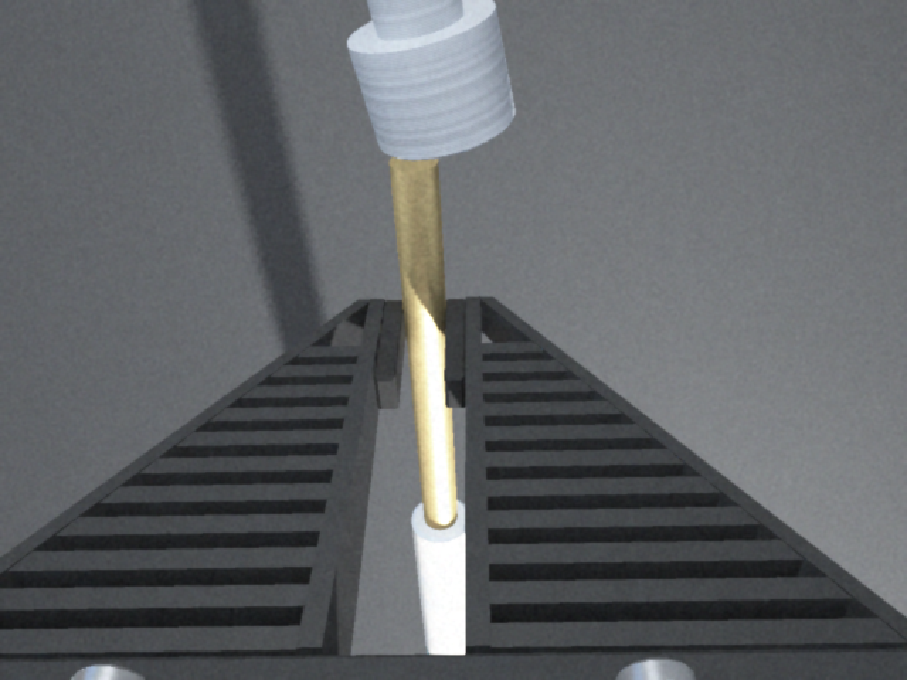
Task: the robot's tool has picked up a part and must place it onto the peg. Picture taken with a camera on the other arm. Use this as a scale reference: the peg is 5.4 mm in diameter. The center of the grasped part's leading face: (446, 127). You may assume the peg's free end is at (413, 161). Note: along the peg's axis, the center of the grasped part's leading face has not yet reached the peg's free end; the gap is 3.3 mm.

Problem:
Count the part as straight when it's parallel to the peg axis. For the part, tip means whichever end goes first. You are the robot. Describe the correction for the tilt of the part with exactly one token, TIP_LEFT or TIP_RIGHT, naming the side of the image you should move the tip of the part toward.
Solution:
TIP_LEFT
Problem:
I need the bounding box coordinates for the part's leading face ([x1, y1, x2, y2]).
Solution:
[379, 97, 515, 161]
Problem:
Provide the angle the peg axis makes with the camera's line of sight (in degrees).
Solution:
65.0°
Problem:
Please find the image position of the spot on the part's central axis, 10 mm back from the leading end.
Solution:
(422, 32)
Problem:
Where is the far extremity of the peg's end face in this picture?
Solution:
(413, 150)
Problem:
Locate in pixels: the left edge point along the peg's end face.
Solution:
(389, 162)
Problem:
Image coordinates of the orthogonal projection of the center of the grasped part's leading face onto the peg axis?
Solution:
(411, 132)
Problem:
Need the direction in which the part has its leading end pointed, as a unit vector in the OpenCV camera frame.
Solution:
[0.22, 0.76, 0.61]
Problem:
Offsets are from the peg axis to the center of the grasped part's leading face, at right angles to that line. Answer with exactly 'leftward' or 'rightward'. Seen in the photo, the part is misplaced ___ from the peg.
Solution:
rightward
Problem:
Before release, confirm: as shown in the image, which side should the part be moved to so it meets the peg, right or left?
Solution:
Left
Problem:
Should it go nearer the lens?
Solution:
Yes
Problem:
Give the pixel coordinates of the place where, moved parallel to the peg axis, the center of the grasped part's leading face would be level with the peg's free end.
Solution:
(448, 156)
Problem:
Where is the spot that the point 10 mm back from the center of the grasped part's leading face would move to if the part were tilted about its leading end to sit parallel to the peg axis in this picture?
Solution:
(442, 30)
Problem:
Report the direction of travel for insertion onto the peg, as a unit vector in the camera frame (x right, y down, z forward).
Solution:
[0.03, 0.78, 0.62]
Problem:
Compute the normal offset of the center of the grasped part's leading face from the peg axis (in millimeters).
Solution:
3.8 mm
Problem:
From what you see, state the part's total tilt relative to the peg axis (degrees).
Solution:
11.2°
